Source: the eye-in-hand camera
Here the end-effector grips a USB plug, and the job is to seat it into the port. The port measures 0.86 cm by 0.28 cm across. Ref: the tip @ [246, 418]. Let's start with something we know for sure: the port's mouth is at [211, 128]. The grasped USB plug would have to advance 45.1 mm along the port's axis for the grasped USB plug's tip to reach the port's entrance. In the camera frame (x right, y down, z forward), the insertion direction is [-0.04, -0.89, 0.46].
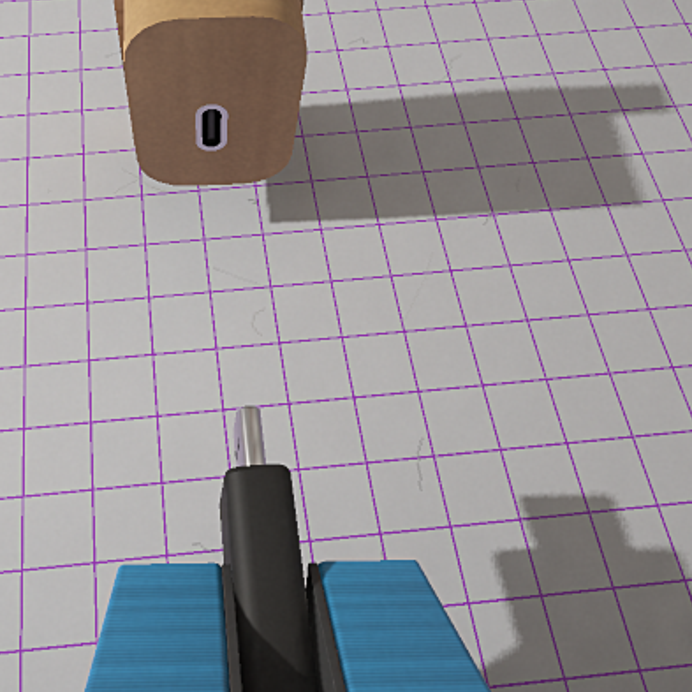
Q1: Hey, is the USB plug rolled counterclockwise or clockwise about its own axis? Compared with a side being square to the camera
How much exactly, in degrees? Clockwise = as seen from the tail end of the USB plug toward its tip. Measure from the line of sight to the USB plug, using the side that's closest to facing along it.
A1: Clockwise, 6°
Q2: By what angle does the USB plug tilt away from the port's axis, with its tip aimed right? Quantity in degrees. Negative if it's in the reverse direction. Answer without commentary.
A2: -2
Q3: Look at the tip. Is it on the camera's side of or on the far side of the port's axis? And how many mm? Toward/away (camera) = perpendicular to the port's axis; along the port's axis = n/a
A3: Camera's side, 7.2 mm
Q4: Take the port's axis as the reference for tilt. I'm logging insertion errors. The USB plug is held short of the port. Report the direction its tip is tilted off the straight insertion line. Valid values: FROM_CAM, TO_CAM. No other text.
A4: FROM_CAM
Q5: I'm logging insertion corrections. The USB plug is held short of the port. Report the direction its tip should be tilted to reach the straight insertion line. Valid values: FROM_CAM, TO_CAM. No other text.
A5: TO_CAM
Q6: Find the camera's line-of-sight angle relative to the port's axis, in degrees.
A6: 51°
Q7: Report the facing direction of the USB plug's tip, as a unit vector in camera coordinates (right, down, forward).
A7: [-0.07, -0.87, 0.50]
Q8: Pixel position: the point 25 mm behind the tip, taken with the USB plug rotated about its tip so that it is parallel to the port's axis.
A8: [264, 682]
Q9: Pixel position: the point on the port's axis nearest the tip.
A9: [229, 437]
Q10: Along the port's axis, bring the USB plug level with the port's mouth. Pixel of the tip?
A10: [223, 93]
